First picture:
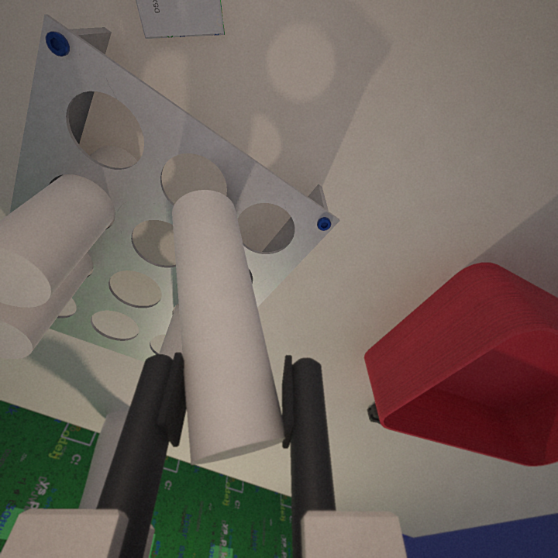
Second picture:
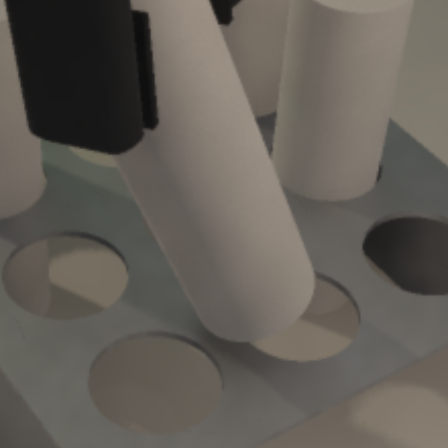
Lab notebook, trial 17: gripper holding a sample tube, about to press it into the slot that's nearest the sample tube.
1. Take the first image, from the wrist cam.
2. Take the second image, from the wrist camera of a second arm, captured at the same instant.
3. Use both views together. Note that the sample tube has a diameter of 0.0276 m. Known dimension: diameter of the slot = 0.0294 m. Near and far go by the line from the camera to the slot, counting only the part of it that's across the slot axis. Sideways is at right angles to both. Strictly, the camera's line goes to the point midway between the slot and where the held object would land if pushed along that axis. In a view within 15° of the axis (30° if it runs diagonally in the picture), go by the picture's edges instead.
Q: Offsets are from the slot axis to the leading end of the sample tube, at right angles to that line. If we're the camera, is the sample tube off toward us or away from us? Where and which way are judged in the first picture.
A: away from us
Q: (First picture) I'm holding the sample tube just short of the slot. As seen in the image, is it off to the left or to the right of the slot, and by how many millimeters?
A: To the right, 8.3 mm
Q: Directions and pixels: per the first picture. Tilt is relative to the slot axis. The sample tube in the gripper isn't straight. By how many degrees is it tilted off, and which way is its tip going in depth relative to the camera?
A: 8°, tip toward the camera
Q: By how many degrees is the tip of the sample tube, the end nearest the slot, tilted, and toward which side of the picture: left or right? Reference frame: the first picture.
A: 20° to the left
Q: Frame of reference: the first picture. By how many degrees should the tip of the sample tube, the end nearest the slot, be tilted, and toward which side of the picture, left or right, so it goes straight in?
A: 20° to the right
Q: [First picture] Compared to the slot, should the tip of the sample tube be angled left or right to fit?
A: Right.
